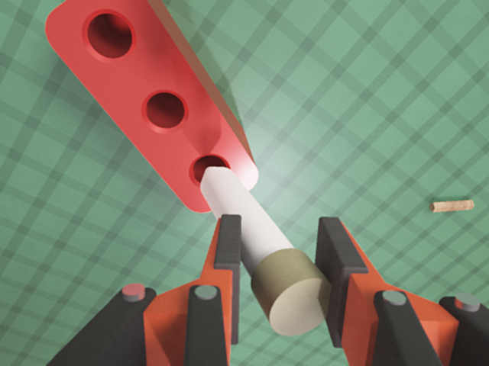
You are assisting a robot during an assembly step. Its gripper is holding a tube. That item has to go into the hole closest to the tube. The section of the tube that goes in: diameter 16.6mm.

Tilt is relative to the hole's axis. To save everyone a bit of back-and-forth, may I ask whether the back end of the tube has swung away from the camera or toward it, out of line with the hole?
Toward
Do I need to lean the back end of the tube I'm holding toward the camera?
No.
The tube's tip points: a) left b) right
a
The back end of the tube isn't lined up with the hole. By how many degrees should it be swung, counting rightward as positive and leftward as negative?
-13°
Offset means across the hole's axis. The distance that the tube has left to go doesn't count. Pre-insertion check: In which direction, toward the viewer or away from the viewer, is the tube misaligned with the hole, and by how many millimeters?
Toward the viewer, 5 mm
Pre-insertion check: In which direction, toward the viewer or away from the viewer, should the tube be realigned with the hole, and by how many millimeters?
Away from the viewer, 5 mm
